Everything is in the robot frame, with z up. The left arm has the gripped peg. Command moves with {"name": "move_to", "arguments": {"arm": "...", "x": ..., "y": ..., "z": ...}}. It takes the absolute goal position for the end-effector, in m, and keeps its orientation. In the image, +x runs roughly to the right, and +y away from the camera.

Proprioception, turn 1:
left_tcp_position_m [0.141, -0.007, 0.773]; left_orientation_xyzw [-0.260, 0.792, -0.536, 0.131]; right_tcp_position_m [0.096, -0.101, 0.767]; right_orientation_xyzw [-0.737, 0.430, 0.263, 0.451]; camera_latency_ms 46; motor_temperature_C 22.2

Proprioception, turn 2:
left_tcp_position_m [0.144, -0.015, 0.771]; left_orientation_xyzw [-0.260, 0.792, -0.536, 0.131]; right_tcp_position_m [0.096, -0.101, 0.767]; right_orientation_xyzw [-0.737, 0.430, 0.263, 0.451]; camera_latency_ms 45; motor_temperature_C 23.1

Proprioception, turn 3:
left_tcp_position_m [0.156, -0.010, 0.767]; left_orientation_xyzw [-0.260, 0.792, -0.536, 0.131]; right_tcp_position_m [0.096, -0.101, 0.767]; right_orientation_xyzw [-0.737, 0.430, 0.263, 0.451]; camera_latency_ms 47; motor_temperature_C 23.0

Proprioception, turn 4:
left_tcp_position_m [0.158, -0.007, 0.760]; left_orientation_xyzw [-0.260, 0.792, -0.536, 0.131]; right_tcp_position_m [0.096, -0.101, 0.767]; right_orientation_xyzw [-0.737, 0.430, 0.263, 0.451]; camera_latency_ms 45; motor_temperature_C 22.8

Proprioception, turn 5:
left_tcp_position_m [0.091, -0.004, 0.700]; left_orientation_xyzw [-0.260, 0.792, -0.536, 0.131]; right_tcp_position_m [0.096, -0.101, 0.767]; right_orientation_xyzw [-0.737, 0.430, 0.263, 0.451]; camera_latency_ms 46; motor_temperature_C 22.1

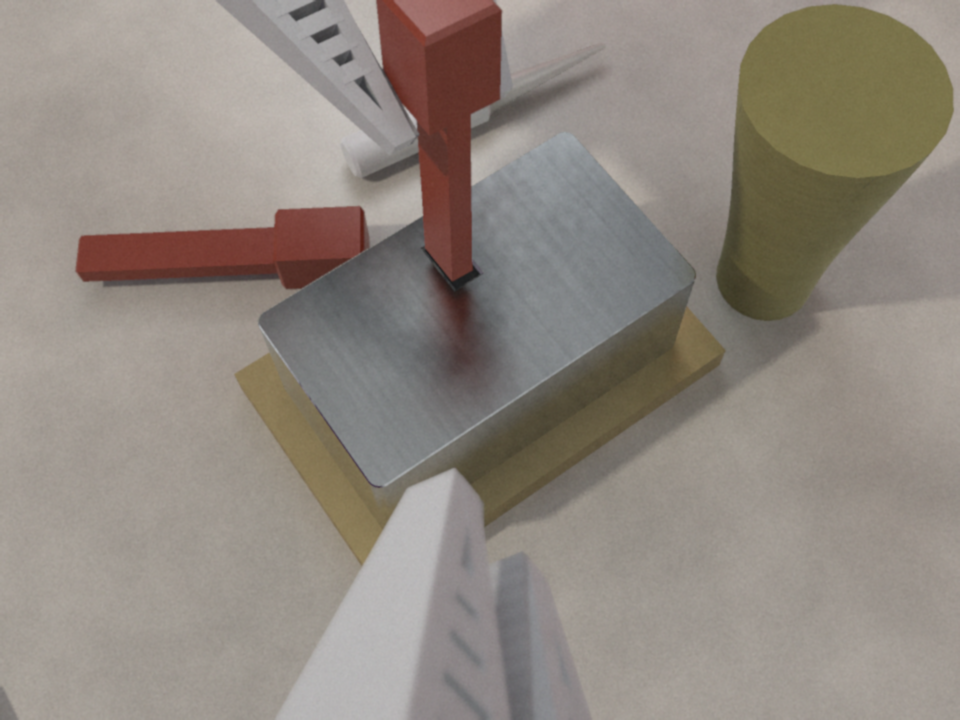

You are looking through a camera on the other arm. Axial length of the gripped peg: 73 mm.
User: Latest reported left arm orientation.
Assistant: [-0.260, 0.792, -0.536, 0.131]
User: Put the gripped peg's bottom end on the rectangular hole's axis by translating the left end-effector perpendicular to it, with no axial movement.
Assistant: {"name": "move_to", "arguments": {"arm": "left", "x": 0.092, "y": -0.002, "z": 0.700}}
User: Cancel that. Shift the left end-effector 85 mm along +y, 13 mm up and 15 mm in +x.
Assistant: {"name": "move_to", "arguments": {"arm": "left", "x": 0.106, "y": 0.081, "z": 0.713}}
